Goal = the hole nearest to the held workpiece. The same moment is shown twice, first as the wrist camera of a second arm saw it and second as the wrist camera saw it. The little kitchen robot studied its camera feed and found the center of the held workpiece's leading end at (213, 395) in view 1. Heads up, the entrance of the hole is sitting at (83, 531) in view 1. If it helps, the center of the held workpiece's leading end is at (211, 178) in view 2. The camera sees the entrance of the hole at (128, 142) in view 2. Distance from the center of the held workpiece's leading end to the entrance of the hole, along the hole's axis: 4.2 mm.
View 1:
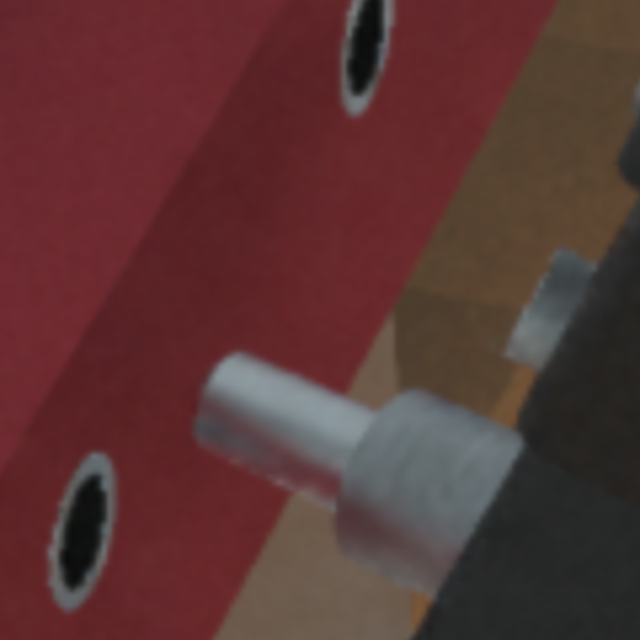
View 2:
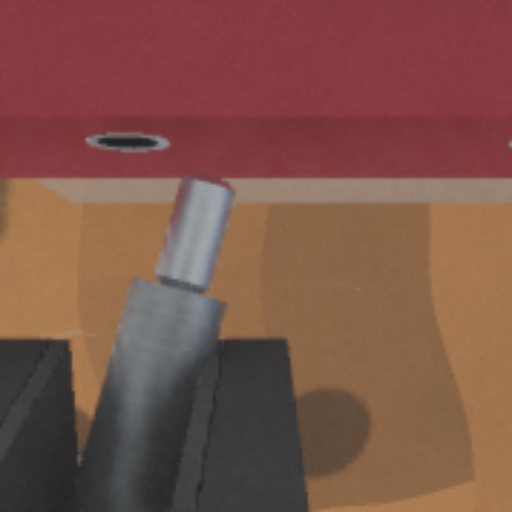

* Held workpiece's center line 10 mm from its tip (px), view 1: (371, 468)
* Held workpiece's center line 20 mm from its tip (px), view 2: (155, 383)
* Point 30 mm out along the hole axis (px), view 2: (122, 450)
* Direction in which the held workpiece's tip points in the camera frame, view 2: [0.25, -0.96, 0.10]
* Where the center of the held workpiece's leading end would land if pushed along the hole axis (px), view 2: (211, 135)
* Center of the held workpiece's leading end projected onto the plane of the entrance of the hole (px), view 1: (140, 379)

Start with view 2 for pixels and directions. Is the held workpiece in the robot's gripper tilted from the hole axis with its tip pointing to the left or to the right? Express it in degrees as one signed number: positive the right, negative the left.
14.5

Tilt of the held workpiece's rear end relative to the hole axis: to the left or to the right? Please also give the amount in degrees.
14.5 degrees left

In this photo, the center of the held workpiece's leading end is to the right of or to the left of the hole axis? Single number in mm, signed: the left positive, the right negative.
-8.1

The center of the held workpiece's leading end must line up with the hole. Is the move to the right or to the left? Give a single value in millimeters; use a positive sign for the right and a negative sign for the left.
-8.1

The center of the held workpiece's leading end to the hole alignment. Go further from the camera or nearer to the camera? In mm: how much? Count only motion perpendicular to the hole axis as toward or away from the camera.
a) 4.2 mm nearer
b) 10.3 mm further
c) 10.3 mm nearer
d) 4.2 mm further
d

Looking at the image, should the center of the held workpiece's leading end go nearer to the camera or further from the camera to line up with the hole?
Further

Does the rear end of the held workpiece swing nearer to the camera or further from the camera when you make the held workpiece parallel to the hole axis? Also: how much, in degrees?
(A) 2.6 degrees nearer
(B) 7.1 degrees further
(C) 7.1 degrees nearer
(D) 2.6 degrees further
A

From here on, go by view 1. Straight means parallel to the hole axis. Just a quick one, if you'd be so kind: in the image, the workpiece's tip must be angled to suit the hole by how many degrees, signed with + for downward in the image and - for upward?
+11.0°

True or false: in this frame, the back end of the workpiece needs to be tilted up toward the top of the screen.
True
